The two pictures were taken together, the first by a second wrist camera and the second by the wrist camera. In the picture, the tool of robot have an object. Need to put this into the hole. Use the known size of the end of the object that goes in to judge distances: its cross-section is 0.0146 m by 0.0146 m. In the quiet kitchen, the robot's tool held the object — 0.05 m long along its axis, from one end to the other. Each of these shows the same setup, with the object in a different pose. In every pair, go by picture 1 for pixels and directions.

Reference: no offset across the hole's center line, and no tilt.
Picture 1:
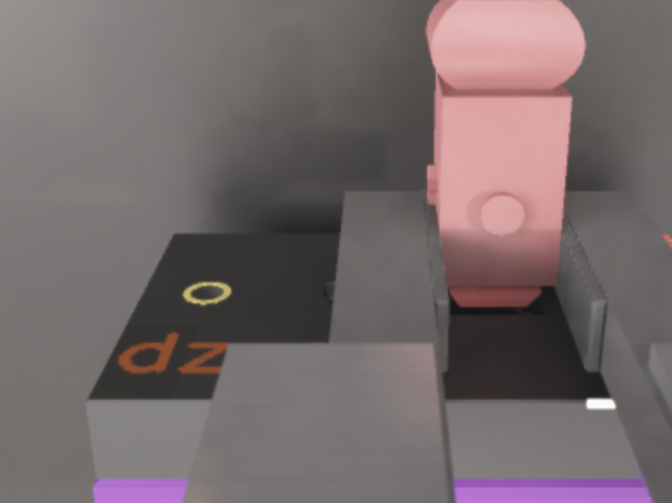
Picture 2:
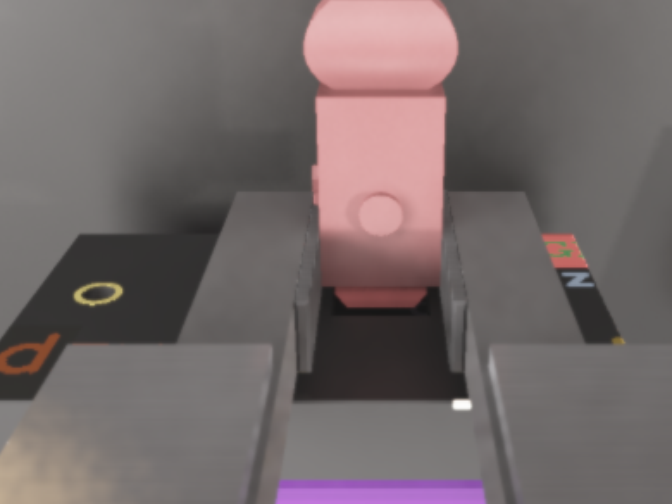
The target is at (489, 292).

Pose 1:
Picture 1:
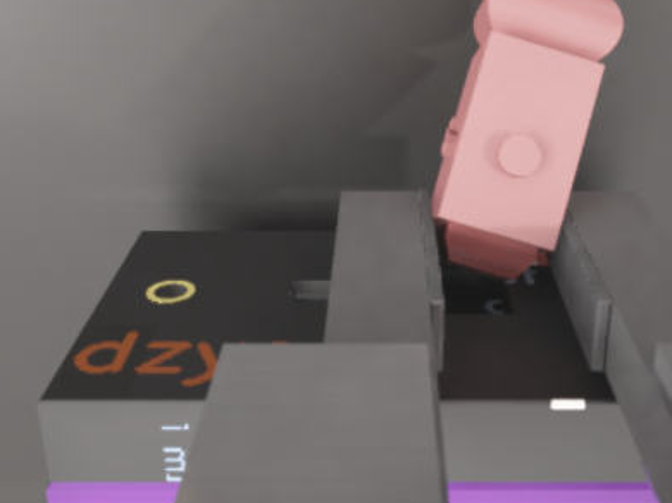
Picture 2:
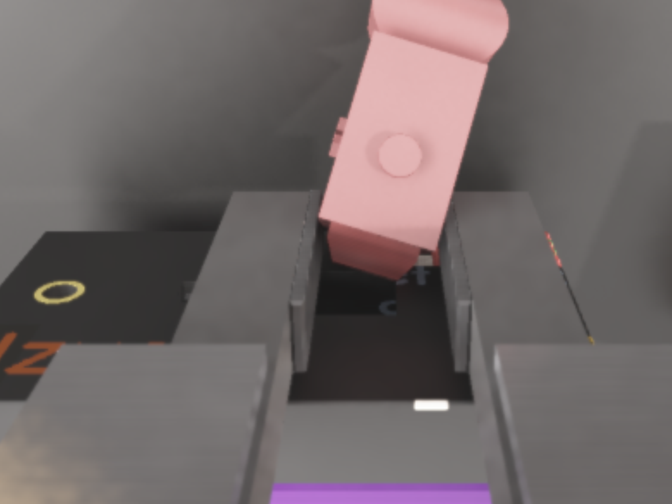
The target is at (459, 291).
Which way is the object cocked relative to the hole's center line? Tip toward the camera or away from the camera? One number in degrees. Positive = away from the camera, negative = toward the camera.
-29.1
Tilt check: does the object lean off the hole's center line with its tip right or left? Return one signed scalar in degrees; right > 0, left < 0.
-13.4
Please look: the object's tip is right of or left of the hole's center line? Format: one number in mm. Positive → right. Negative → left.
3
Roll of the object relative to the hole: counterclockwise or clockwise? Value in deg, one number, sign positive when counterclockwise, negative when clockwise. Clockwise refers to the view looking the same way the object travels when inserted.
0.0
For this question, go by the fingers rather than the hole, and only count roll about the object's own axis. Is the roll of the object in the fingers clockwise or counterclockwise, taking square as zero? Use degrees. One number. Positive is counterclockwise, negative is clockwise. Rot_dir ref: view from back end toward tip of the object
4.0
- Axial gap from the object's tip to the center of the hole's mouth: 4 mm

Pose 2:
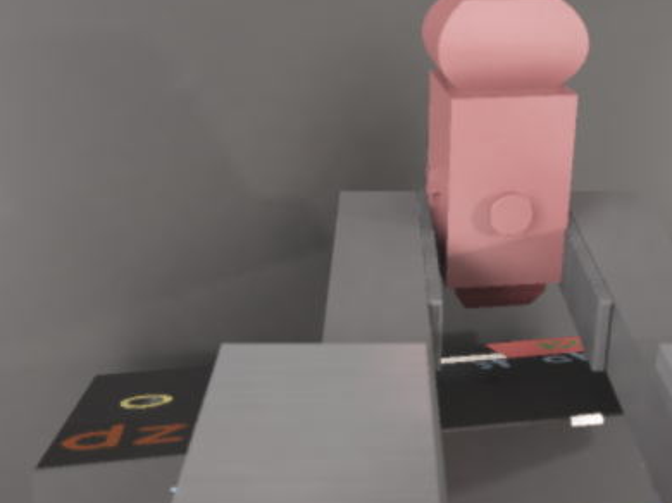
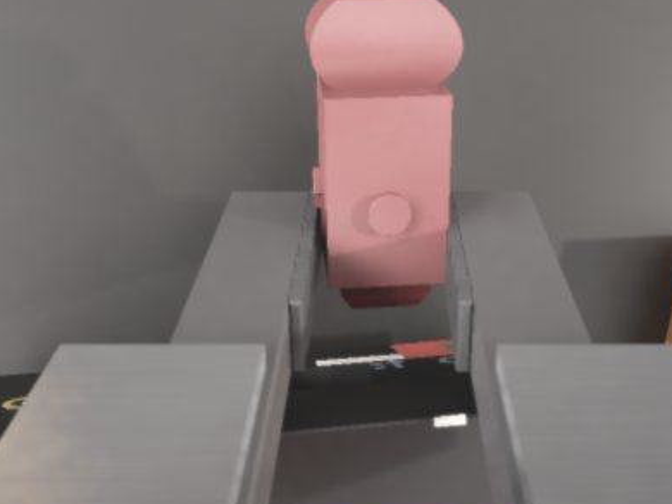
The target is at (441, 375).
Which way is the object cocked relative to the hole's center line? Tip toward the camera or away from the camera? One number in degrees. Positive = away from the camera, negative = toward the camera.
19.9
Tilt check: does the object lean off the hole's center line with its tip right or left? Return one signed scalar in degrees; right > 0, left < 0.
-4.2
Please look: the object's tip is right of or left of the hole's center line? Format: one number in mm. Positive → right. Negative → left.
9
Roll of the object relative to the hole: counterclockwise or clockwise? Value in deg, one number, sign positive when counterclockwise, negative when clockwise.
-3.5
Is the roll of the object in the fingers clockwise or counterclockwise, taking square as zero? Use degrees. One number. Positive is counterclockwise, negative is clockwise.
7.1
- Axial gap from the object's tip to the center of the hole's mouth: 13 mm
